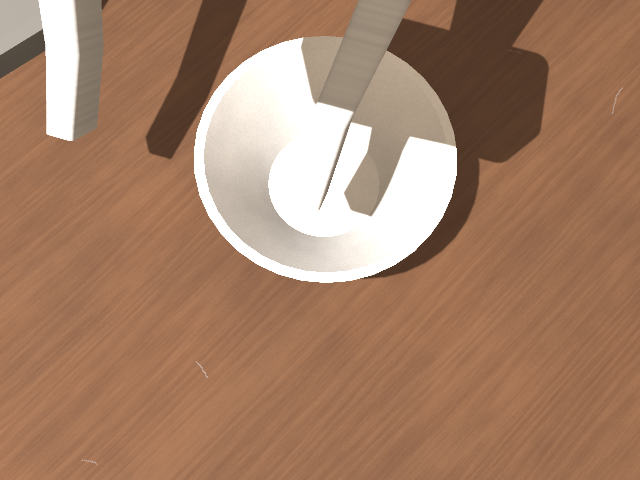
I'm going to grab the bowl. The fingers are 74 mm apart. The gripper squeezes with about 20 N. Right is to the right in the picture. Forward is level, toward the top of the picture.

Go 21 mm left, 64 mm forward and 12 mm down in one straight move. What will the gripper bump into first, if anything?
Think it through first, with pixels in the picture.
Path of the gripper's tip: (189, 163) to (148, 14)
Height above the table: 48 mm to 35 mm
After 51 mm, a finger hits the bowl at (268, 57).
Answer: The bowl
